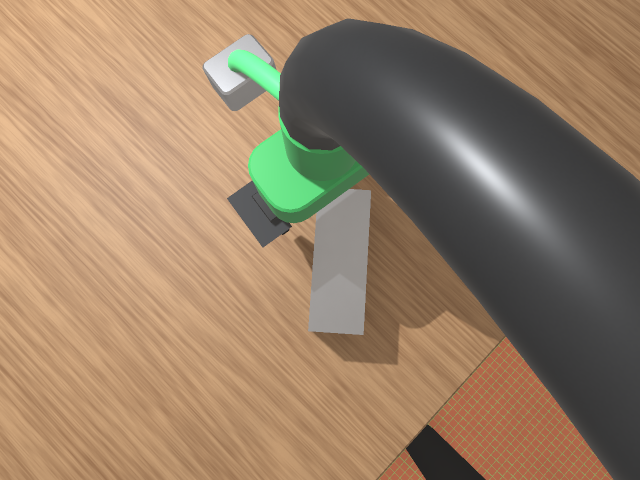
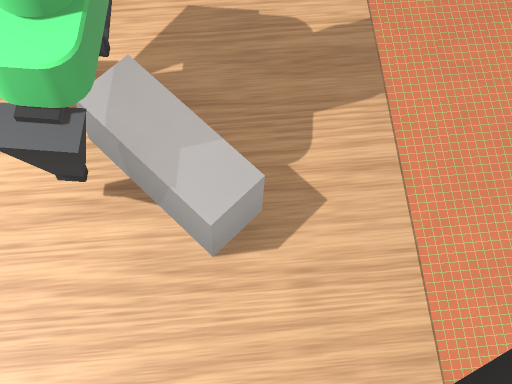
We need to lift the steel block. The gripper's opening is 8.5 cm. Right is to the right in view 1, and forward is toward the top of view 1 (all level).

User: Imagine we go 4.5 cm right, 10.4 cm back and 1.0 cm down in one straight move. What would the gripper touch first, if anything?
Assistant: The steel block
